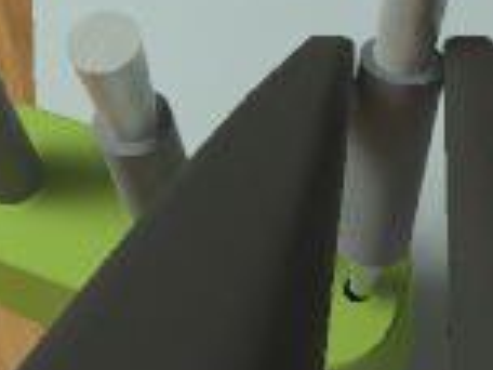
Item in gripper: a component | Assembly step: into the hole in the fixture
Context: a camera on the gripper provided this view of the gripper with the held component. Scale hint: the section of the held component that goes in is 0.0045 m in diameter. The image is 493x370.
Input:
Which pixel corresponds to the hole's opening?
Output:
[357, 289]
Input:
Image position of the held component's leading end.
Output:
[363, 287]
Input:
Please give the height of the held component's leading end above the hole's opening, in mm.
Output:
2.2 mm
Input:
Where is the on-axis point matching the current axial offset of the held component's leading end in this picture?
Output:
[357, 283]
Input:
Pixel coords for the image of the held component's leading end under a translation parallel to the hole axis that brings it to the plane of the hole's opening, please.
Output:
[364, 293]
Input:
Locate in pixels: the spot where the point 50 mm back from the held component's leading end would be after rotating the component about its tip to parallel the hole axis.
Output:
[342, 117]
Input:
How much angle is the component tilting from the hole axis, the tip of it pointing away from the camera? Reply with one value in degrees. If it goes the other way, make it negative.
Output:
-18
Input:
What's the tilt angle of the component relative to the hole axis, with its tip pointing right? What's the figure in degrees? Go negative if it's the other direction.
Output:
-12
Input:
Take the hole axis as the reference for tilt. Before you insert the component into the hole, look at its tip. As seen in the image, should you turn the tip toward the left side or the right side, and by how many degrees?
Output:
The right side, 12 degrees
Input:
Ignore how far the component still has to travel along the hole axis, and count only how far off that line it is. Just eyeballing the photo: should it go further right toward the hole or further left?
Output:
It should go further left.
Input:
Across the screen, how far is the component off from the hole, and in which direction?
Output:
0.9 mm to the right
